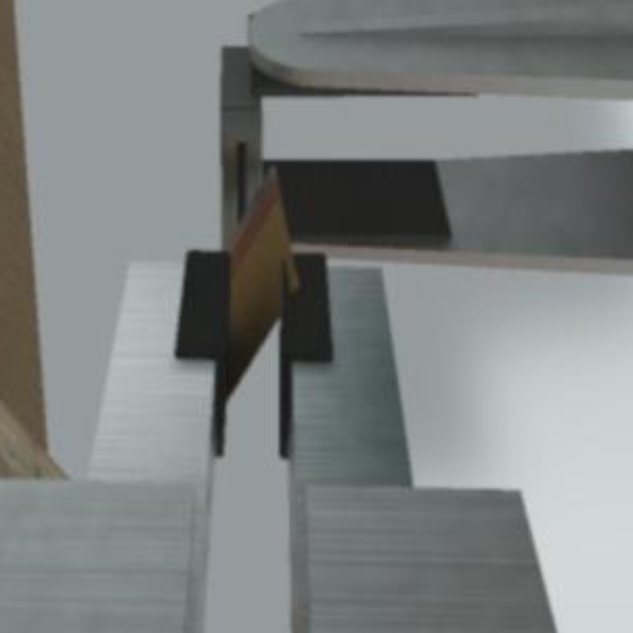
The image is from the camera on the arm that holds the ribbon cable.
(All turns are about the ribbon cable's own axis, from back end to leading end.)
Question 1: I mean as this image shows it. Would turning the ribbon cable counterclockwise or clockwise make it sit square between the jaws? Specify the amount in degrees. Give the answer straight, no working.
Counterclockwise, 26°

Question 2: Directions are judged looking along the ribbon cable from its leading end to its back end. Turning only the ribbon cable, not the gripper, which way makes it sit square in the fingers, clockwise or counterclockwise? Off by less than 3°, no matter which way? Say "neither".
Clockwise

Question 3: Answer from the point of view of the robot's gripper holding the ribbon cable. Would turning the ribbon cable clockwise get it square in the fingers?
No
